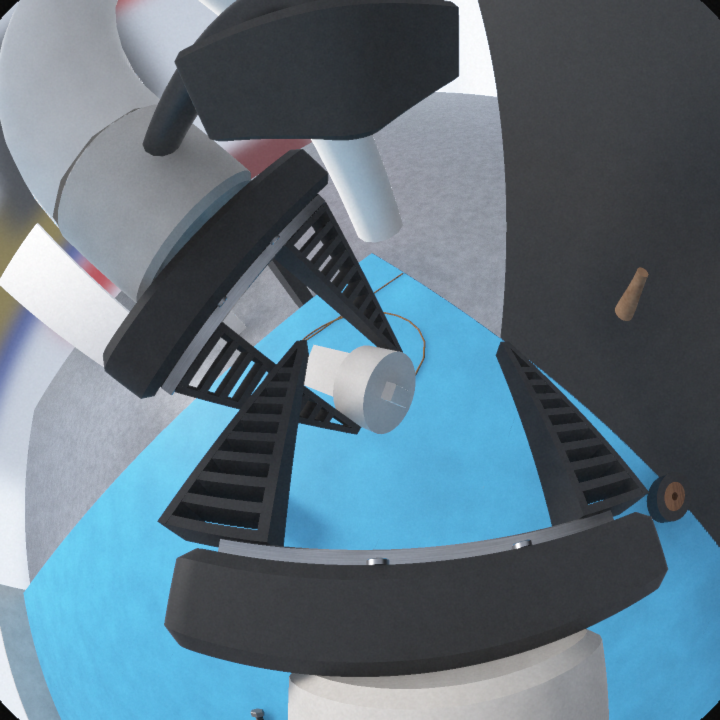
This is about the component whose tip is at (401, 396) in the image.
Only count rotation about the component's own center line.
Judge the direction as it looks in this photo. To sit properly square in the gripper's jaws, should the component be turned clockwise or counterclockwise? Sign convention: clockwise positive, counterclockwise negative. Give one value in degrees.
14

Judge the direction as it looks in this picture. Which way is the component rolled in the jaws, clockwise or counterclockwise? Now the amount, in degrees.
14° counterclockwise
